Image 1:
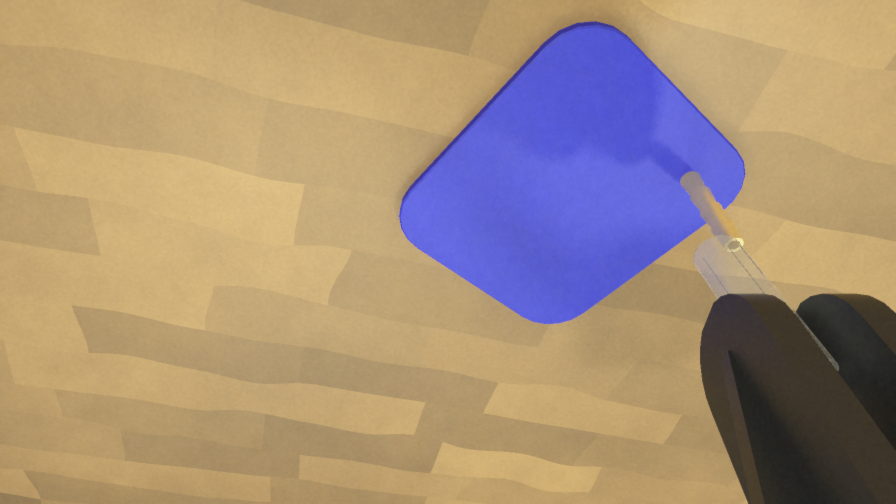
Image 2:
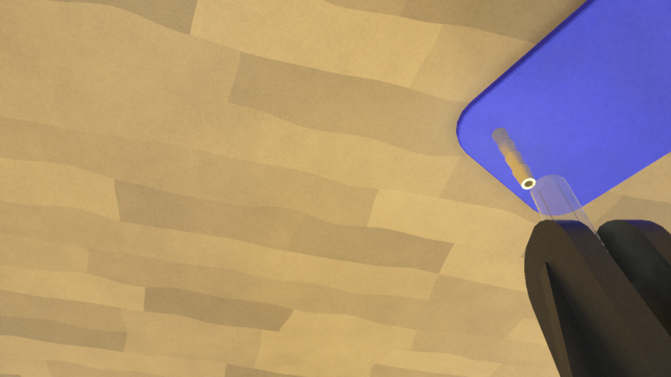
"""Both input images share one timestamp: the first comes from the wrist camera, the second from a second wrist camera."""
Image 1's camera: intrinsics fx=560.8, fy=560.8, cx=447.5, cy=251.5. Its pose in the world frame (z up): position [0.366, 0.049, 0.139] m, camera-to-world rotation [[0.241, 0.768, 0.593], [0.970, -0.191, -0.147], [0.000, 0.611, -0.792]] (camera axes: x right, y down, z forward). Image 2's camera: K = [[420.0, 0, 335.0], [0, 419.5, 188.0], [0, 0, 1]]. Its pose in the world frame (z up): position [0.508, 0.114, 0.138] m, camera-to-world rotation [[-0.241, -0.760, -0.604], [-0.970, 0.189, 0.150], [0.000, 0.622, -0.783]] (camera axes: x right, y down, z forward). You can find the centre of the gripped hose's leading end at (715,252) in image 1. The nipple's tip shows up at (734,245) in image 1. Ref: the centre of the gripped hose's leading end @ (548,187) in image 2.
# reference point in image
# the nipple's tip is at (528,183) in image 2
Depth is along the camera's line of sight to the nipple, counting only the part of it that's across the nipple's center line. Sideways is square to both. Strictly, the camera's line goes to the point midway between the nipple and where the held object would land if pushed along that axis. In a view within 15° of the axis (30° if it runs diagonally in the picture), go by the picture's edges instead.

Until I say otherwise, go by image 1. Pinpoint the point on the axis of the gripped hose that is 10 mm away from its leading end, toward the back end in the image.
(742,289)
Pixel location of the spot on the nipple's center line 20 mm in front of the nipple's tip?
(787,325)
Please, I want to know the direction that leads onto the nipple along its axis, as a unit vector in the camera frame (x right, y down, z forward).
[0.00, -0.61, 0.79]
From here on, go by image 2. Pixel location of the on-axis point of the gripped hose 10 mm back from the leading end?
(563,216)
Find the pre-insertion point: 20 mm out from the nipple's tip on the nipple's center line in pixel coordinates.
(564,244)
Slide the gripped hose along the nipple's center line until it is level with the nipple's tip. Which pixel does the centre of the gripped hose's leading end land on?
(545,182)
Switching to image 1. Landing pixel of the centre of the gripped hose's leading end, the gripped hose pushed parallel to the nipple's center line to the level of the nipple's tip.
(711,246)
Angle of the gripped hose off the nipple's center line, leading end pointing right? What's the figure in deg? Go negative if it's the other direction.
-3
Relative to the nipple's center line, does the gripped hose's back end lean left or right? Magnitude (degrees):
Right, 3°
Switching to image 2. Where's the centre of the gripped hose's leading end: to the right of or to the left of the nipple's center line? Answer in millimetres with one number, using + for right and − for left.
3.2
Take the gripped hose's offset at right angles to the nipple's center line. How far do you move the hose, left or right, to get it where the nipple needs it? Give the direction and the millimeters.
3.2 mm left
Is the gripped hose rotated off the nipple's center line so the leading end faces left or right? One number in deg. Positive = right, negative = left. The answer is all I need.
3
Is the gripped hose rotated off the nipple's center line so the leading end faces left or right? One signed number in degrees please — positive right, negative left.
3
